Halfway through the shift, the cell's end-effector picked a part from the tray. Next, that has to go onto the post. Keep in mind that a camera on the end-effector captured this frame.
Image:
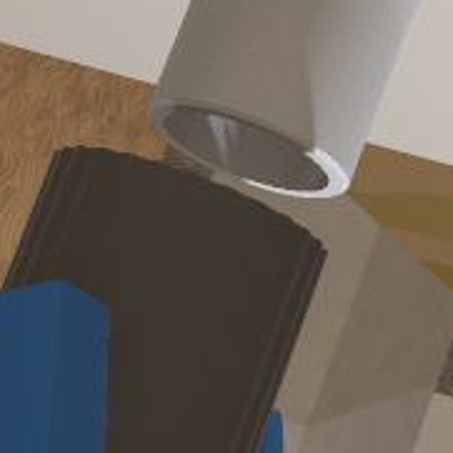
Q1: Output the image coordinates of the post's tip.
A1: [245, 153]
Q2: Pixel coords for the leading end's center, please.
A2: [190, 208]
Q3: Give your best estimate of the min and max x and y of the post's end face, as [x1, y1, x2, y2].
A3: [149, 104, 342, 197]
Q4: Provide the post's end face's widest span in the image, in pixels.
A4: 207 px
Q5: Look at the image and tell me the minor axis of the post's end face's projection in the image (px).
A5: 59 px
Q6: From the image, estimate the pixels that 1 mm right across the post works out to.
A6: 10.6
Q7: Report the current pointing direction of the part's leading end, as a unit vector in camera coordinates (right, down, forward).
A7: [0.34, -0.93, 0.12]
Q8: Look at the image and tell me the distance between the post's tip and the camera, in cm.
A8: 11.9 cm
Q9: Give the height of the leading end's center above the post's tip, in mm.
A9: 7.9 mm
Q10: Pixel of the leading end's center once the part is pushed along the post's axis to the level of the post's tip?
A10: [221, 128]
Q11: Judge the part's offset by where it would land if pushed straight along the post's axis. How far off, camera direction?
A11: 4.5 mm too close to the camera.
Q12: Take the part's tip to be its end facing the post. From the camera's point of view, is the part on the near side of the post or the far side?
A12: The near side.
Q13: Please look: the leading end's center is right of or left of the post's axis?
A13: left
